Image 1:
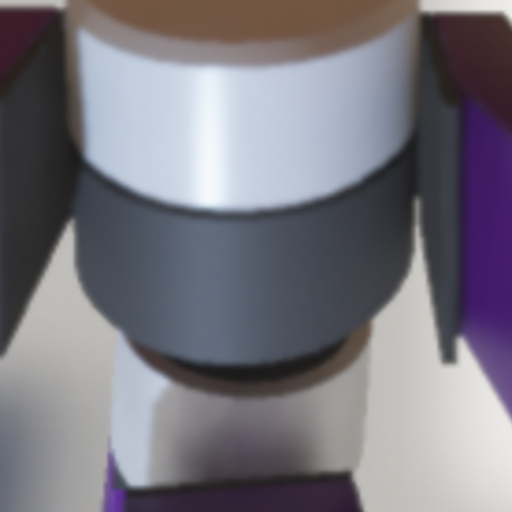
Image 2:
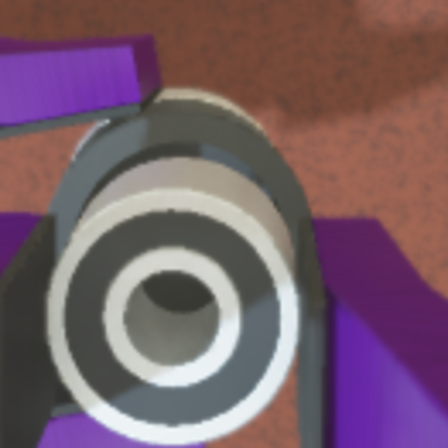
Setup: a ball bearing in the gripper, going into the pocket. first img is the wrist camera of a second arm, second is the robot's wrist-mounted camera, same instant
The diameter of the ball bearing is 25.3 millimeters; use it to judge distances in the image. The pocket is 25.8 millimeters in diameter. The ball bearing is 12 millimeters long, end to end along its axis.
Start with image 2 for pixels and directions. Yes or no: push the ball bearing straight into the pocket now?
No. Swing the ball bearing's tail end 6 degrees right and 5 degrees up in the image, pivoting on its leading end. Then slide it straight in.
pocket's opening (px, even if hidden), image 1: [246, 233]
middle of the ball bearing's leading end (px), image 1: [246, 307]
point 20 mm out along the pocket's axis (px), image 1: [248, 411]
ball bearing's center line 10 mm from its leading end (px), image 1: [240, 404]
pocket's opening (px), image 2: [180, 250]
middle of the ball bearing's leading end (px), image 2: [181, 270]
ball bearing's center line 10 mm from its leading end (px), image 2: [174, 308]
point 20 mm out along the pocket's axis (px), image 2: [184, 305]
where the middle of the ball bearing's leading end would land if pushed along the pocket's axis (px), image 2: [180, 251]
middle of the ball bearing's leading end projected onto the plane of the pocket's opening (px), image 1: [246, 233]
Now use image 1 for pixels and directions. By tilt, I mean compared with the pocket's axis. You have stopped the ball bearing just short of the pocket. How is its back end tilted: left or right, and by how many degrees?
Left, 4°
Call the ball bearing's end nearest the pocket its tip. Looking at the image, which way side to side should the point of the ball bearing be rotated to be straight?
Left
